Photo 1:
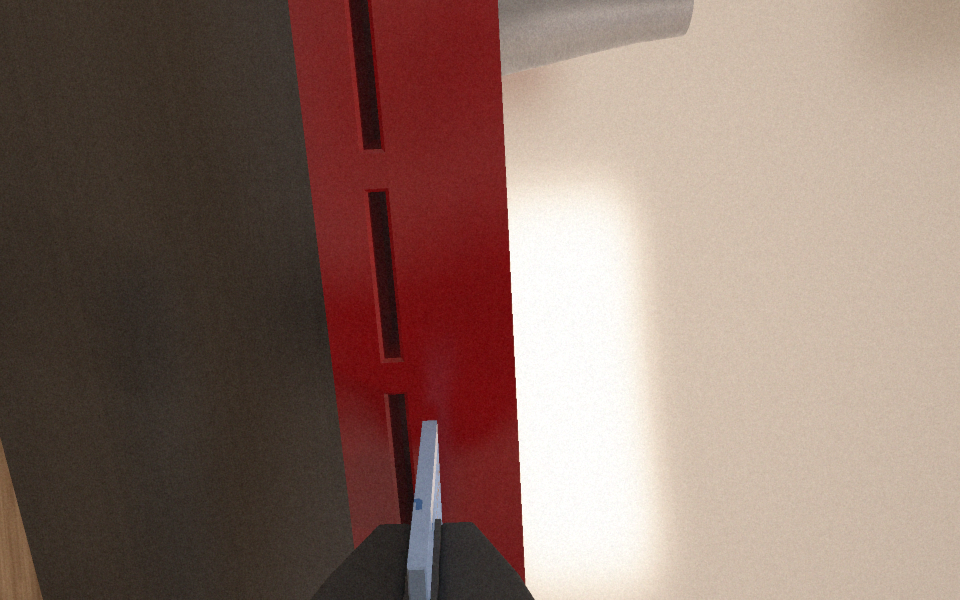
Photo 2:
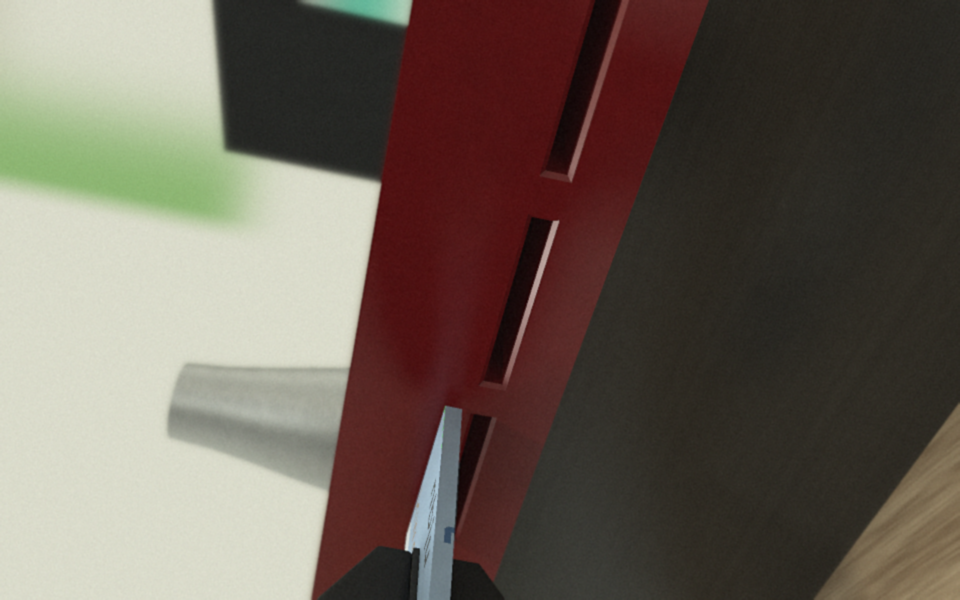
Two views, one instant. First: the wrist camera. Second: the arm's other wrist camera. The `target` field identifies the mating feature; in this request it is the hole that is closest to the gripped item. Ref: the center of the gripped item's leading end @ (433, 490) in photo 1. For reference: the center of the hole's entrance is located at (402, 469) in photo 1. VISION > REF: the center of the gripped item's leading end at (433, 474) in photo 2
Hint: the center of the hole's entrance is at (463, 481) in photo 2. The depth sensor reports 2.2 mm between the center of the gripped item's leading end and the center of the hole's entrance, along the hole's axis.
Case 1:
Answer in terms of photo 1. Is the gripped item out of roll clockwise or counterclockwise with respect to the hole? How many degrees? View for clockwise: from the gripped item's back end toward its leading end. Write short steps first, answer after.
Across its leading end, its midline runs from (426, 490) to (440, 490)
Matched to the hole, that would run from (426, 491) to (440, 490)
So it's rolled about 2° clockwise
=> 2° clockwise
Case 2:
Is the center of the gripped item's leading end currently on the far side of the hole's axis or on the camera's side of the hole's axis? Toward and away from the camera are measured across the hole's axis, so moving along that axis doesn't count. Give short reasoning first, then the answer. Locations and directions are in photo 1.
Photo 1: leading end at (433, 490), hole at (402, 469)
Photo 2: leading end at (433, 474), hole at (463, 481)
Let g be the gap along the axis, d the offset away from photo 1's camera, and s the offset to the right in photo 1
s ≈ 5.0 mm
In photo 1 it looks 2.5 mm out along the axis: 0.5 g + 0.87 d - 0.03 s = 2.5
In photo 2 it looks -0.6 mm out along the axis: 0.74 g - 0.63 d - 0.22 s = -0.6
Solving: g = 2.2 mm, d = 1.8 mm
=> Far side
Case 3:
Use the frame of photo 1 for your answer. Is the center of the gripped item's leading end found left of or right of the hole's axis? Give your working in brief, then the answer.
Leading end at (433, 490), hole at (402, 469)
Gap along the axis ≈ 2.2 mm
Pushed straight in, it lands at (434, 483)
Its miss has a component of 32.8 px right
Scale that way ≈ 6.6 px/mm
Offset = 32.8 / 6.6 = 5.0 mm
=> Right
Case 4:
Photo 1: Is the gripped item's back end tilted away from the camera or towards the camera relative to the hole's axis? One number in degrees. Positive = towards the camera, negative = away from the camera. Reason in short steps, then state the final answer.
If it were straight, the gripped item would be seen about 31° from end-on
It's seen about 34° from end-on
Its back end leans 34 - 31 = 3° away from the camera, so its leading end points towards the camera
=> -3
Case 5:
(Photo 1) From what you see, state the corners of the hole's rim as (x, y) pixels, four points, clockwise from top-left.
(387, 396), (404, 395), (417, 538), (401, 538)
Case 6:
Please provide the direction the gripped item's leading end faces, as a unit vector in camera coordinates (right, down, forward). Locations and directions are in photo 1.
[-0.02, -0.35, 0.94]
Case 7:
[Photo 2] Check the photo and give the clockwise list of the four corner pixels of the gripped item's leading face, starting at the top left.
(445, 404), (462, 408), (421, 536), (407, 533)
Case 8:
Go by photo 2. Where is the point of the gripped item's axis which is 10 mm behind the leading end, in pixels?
(427, 533)
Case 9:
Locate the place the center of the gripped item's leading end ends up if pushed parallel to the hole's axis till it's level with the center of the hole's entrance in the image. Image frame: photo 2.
(434, 462)
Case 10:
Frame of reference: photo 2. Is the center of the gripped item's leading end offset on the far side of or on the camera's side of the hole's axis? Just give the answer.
Camera's side
